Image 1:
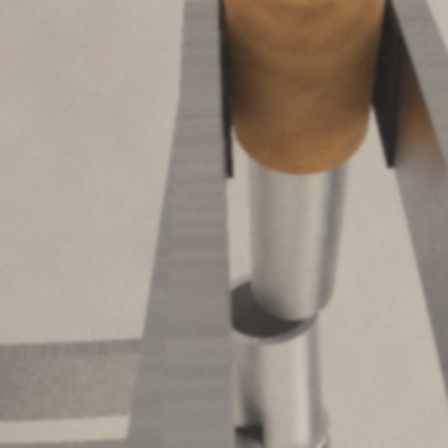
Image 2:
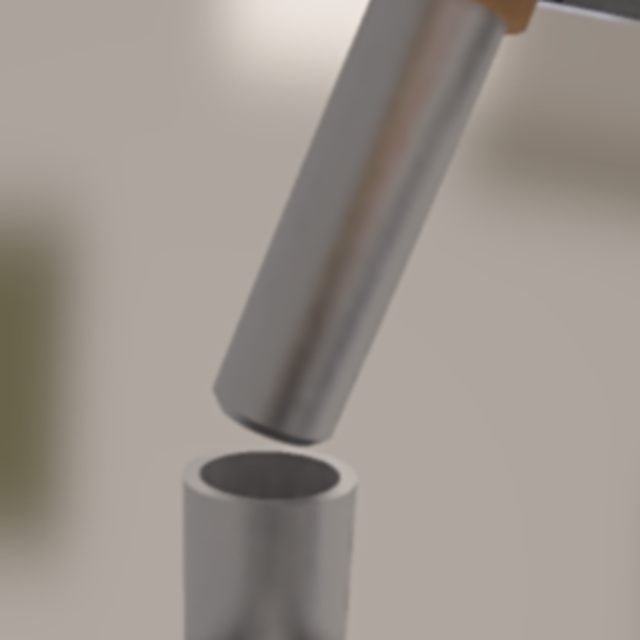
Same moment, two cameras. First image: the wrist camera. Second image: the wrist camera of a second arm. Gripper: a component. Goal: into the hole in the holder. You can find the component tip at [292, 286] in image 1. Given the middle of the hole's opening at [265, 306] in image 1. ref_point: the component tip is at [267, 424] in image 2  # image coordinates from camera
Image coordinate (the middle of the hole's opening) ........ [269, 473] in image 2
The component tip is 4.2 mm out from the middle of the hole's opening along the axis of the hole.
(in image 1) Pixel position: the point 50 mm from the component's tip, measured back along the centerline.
[300, 129]
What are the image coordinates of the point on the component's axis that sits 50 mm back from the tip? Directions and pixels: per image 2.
[435, 19]
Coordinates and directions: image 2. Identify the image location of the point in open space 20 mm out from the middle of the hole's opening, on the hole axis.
[274, 298]
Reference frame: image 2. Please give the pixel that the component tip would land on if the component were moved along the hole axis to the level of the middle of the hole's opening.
[266, 458]
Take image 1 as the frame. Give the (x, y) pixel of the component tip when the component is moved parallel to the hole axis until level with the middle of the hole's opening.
[293, 303]
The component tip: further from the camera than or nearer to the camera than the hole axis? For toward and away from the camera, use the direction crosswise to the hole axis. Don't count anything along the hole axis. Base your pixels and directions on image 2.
further
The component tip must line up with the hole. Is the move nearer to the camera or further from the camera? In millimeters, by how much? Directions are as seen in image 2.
nearer, 5.1 mm
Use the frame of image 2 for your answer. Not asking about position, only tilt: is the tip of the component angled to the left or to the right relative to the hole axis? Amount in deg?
left, 20.5°
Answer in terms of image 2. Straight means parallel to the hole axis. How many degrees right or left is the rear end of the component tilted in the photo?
20.5° right.
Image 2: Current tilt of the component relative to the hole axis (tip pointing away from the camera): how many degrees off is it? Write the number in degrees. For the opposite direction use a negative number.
-2.0
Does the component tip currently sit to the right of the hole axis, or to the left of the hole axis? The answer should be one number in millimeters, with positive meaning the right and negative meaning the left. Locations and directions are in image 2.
-0.5
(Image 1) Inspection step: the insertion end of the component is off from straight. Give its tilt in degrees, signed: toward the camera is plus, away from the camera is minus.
-20.5°
